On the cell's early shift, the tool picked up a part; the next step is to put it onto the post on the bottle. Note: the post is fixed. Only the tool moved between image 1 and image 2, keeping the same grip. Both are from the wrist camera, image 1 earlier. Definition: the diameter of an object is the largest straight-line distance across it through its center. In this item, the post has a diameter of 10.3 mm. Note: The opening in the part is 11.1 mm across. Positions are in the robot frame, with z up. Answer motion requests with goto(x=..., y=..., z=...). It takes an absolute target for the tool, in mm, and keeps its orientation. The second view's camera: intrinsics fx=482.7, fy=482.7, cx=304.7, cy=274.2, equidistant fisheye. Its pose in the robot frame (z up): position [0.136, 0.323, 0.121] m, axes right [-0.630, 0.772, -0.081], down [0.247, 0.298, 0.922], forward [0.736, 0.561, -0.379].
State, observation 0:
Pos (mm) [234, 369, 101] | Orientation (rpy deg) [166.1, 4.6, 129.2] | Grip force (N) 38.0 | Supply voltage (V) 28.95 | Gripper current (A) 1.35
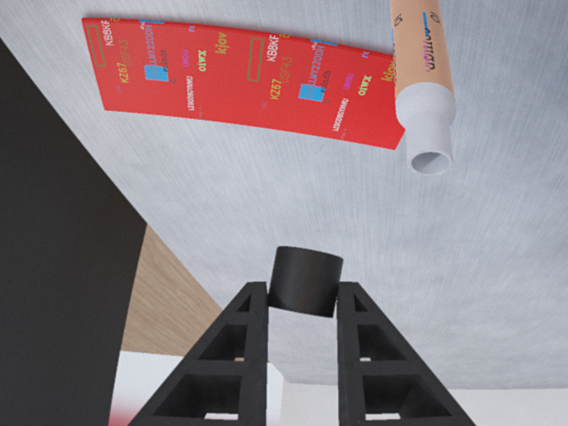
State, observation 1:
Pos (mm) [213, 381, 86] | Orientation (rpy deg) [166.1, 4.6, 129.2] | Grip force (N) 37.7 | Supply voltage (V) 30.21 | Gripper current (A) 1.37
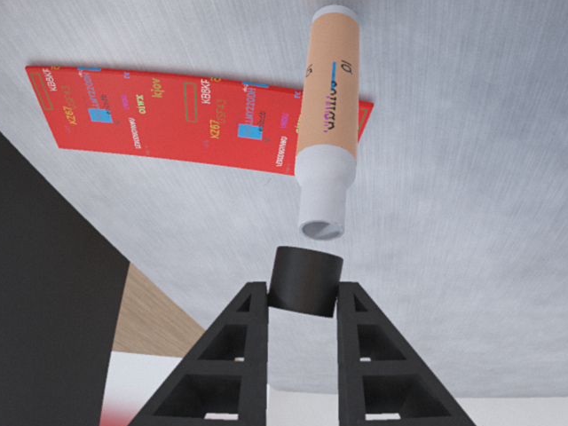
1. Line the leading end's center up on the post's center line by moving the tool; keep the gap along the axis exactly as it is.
goto(x=212, y=383, z=86)

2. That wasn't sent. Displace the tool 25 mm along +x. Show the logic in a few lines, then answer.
Now at [213, 381, 86]
Move by [25, 0, 0]
x: 213 + 25 = 238
y: 381 + 0 = 381
z: 86 + 0 = 86
Final answer: goto(x=238, y=381, z=86)

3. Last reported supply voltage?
30.21 V
